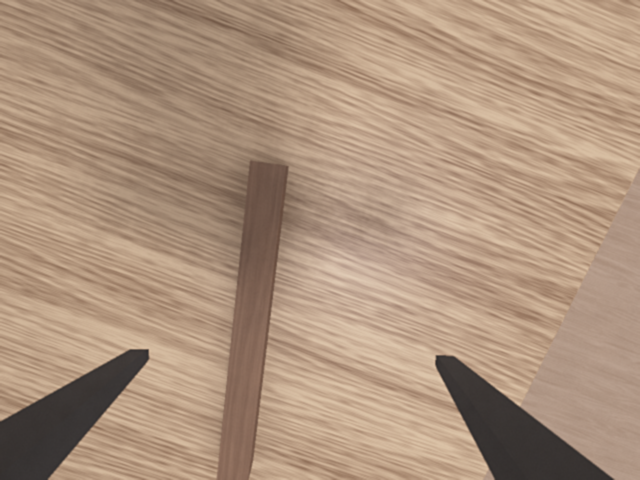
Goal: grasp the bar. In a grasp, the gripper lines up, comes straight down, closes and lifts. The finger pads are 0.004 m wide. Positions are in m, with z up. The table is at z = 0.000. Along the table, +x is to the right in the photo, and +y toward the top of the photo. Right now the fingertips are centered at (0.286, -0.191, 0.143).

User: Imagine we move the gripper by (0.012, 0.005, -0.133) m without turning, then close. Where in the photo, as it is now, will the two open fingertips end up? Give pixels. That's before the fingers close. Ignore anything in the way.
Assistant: (250, 260) and (398, 263)

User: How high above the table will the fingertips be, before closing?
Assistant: 0.009 m

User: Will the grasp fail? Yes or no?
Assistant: Yes

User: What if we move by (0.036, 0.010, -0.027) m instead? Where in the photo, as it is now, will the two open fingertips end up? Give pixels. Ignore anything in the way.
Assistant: (261, 301) and (504, 306)

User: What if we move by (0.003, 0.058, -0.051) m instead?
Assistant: (196, 186) and (417, 190)
